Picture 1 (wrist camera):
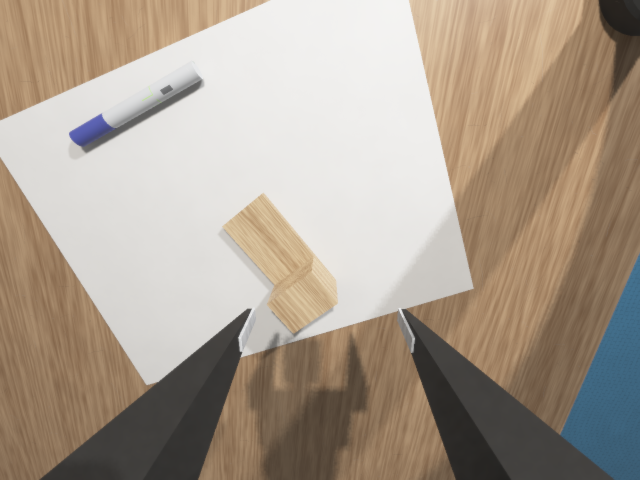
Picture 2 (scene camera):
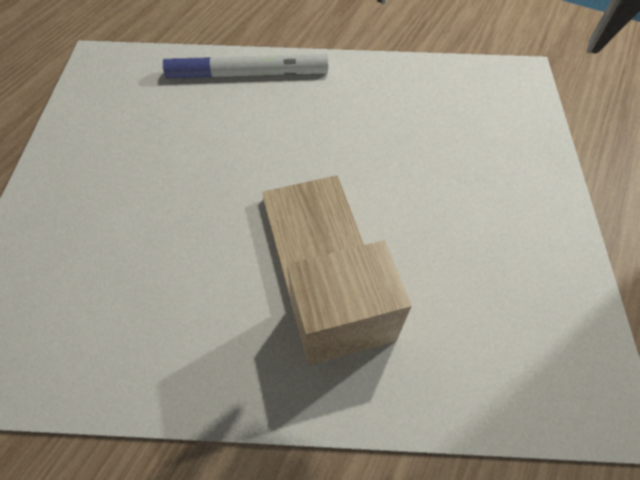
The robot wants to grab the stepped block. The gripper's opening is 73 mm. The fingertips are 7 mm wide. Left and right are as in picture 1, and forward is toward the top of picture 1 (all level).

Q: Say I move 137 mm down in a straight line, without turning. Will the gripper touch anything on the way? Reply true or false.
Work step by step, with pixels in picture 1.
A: Path of the gripper's tip: (326, 314) to (326, 238)
Height above the table: 173 mm to 37 mm
Nothing is in the way.
Answer: false
